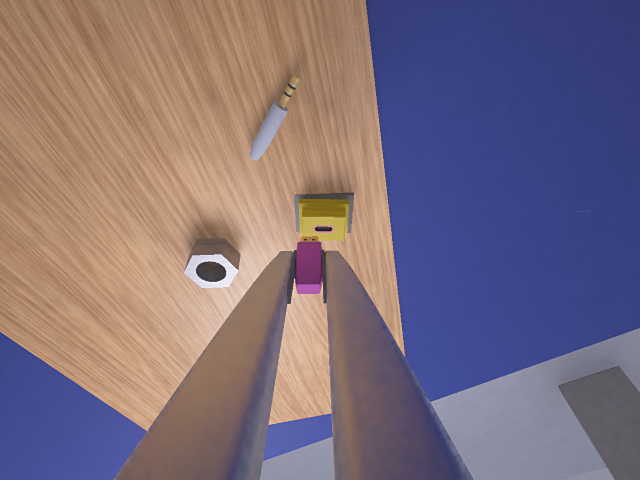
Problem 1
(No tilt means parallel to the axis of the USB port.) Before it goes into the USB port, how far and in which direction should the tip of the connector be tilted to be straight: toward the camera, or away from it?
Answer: 9° toward the camera
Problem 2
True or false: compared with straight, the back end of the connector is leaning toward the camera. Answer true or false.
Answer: true
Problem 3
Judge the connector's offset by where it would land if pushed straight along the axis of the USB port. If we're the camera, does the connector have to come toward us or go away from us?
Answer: away from us
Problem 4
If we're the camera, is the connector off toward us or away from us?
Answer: toward us
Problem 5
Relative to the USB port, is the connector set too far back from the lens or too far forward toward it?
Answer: Too far forward toward the lens, 6.6 mm.
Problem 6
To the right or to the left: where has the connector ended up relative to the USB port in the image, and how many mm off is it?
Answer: To the left, 6.6 mm
